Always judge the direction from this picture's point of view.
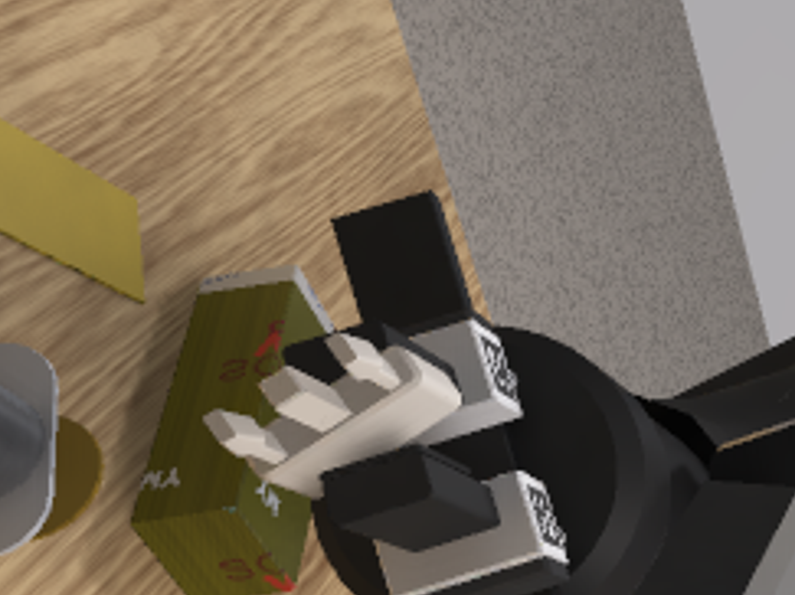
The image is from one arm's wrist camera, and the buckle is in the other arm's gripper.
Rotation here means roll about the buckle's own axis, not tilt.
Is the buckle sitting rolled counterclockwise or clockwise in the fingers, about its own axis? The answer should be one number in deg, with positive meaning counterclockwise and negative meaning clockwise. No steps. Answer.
17

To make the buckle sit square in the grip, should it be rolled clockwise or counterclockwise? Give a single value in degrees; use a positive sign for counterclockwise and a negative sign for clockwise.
-17
